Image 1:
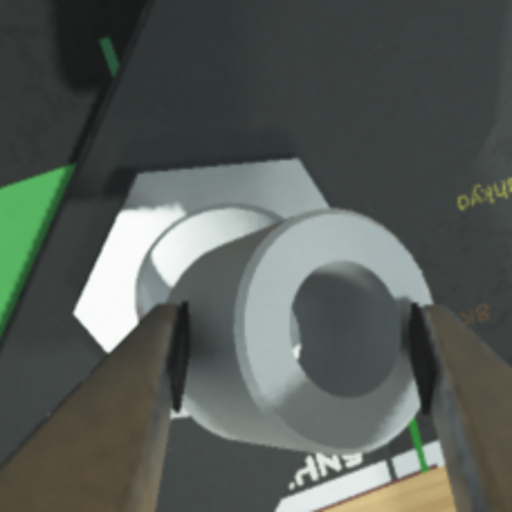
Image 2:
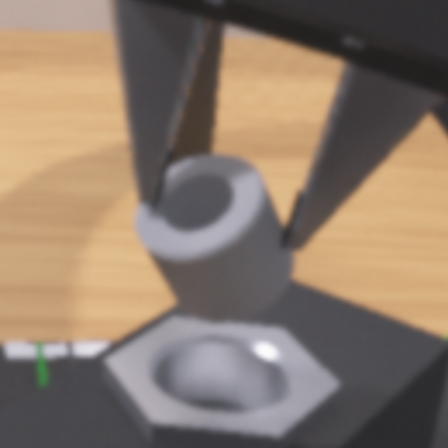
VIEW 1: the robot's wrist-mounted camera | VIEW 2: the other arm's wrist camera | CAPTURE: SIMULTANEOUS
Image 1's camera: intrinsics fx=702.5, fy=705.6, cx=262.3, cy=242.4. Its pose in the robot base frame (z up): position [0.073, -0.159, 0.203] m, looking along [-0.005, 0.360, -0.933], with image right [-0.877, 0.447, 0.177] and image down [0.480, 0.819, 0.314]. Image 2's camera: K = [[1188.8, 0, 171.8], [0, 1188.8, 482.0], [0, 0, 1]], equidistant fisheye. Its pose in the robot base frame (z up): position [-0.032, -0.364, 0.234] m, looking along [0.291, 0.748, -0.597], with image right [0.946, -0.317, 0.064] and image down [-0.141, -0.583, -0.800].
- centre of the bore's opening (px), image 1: (229, 294)
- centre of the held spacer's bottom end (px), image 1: (253, 338)
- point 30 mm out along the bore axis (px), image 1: (250, 356)
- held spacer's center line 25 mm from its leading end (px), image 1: (333, 329)
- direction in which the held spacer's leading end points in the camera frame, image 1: [-0.48, 0.17, 0.86]
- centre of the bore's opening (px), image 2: (222, 371)
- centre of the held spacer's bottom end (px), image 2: (232, 270)
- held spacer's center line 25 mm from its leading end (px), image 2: (202, 211)
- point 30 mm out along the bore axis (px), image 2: (231, 279)
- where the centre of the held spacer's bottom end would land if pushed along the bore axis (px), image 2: (221, 384)
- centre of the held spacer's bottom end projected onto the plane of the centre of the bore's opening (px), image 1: (226, 267)
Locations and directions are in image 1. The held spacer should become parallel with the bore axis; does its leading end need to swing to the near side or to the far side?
near side
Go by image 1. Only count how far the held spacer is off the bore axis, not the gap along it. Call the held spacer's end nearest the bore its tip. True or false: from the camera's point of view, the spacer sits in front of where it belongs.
True
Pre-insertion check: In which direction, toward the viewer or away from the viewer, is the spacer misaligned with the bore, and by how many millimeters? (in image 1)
Toward the viewer, 6.5 mm
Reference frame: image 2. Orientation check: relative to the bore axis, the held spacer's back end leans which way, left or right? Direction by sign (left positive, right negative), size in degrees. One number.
21
